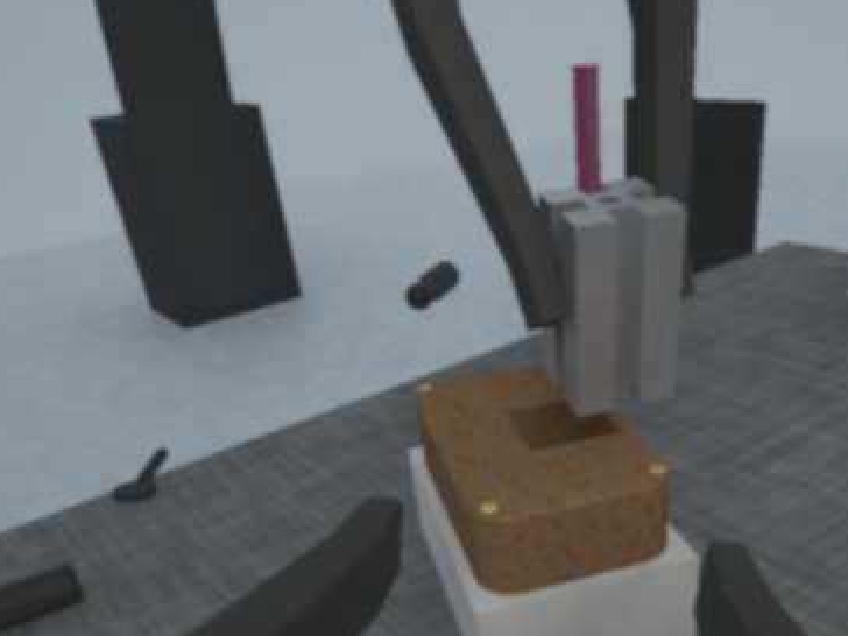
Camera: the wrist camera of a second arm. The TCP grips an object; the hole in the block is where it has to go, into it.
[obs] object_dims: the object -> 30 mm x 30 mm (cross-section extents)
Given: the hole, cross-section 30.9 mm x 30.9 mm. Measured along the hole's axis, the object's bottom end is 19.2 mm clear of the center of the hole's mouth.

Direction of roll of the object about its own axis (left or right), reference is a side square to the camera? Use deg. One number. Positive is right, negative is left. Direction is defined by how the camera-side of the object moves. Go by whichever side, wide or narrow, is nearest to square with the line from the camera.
+23

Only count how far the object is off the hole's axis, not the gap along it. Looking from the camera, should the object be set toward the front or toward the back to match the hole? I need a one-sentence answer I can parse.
It should be set toward the back.

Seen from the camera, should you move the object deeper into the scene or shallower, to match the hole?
Deeper

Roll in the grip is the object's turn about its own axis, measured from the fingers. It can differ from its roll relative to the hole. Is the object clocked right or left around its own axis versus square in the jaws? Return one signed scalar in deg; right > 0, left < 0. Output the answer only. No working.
0

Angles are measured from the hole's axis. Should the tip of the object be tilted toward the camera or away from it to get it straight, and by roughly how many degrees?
Toward the camera, 6°

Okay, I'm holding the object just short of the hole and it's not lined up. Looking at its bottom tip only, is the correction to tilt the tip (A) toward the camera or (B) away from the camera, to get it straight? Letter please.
A
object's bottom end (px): (606, 382)
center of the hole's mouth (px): (561, 421)
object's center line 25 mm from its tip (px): (607, 306)
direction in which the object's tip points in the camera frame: [0.05, 0.78, 0.62]
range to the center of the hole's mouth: 27.2 cm
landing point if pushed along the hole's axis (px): (608, 438)
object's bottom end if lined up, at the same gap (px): (558, 368)
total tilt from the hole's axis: 6°
